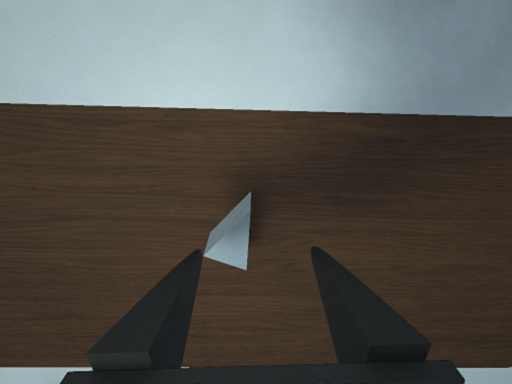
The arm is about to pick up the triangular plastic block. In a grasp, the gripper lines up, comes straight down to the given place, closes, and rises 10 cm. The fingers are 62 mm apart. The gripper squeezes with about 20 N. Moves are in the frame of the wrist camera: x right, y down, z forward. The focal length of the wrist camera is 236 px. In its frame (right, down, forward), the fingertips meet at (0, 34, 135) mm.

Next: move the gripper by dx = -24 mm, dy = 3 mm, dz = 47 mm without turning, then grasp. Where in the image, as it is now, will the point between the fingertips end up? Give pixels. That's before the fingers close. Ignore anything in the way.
(224, 240)

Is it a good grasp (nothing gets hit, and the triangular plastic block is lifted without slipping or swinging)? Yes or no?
Yes

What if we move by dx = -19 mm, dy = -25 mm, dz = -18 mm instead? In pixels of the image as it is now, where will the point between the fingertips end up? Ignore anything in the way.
(218, 210)

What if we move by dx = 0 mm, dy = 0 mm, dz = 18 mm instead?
(256, 245)

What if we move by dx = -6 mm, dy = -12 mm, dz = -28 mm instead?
(244, 242)

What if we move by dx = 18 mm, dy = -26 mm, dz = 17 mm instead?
(285, 205)

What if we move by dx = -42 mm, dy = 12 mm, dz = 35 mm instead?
(198, 257)

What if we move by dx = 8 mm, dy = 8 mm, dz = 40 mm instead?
(267, 249)

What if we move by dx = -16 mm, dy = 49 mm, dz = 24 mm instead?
(232, 316)

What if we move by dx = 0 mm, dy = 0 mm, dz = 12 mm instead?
(256, 247)
